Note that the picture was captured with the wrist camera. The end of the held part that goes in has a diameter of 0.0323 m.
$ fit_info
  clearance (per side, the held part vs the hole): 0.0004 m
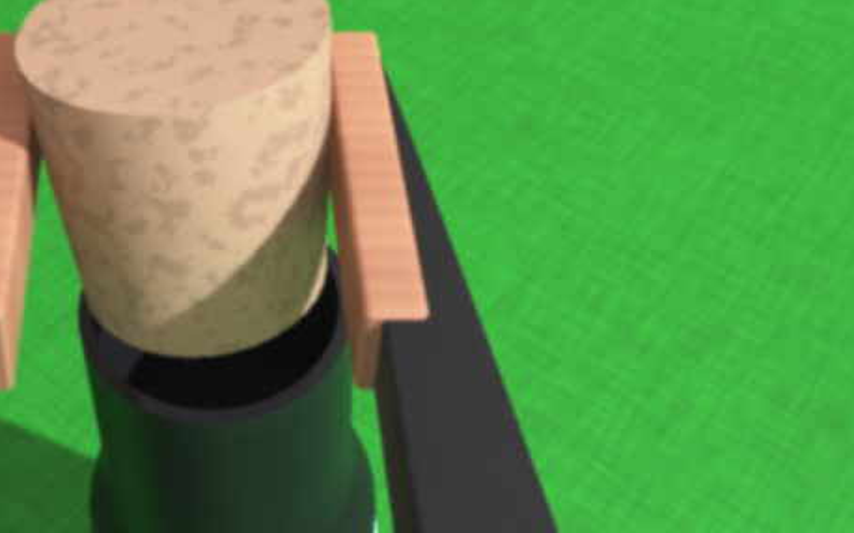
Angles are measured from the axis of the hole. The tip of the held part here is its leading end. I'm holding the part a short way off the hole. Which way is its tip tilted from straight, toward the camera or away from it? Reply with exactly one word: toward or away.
toward
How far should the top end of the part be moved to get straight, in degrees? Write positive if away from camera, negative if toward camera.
-10°
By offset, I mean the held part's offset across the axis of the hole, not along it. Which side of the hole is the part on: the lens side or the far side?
the lens side
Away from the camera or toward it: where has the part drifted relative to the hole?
Toward it
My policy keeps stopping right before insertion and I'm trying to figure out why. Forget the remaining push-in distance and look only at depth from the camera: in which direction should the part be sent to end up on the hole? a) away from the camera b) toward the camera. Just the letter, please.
a
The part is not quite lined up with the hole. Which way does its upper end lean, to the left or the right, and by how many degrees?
To the left, 2°
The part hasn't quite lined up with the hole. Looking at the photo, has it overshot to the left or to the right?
It has overshot to the left.
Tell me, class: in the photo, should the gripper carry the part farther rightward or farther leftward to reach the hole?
It should carry it farther rightward.
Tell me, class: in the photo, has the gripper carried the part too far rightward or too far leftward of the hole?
It has carried it too far leftward.
